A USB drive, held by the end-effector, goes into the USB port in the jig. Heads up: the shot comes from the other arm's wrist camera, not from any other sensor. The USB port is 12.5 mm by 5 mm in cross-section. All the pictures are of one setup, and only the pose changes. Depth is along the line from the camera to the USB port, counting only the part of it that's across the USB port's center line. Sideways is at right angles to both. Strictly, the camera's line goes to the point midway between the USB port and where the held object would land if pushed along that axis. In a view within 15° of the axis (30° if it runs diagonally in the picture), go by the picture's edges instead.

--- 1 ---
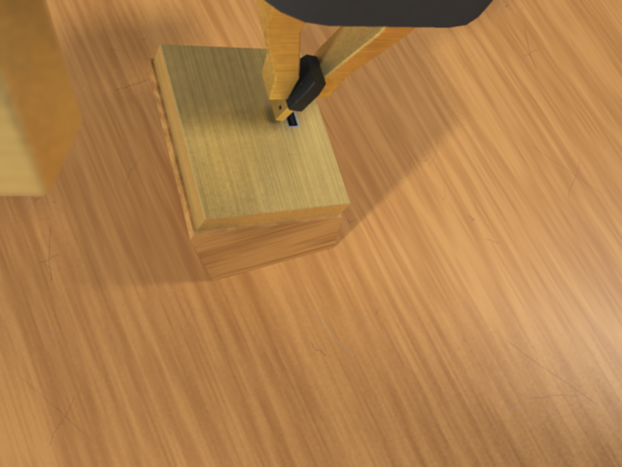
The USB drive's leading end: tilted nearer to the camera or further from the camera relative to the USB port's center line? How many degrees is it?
Nearer, 8°
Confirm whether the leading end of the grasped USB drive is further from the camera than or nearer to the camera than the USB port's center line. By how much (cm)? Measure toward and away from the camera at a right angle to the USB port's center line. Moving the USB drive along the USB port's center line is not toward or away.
Nearer, 0.56 cm
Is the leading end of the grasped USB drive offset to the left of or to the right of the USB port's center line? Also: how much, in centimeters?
Left, 0.66 cm

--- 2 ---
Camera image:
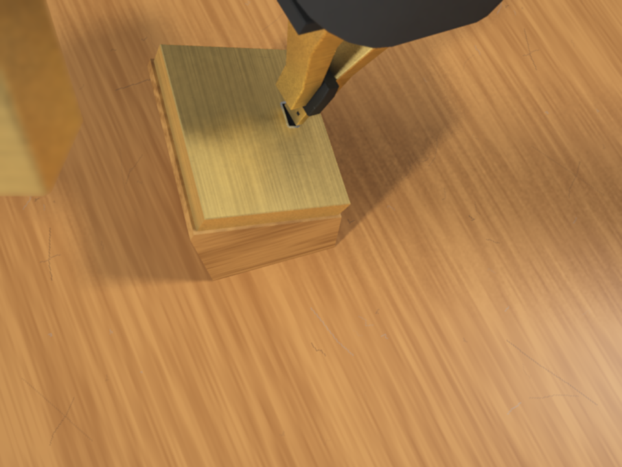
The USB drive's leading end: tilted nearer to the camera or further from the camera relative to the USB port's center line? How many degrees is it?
Nearer, 3°
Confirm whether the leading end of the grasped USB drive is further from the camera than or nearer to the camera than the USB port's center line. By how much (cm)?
Further, 0.09 cm
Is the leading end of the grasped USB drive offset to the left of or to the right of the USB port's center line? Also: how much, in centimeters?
Right, 0.13 cm
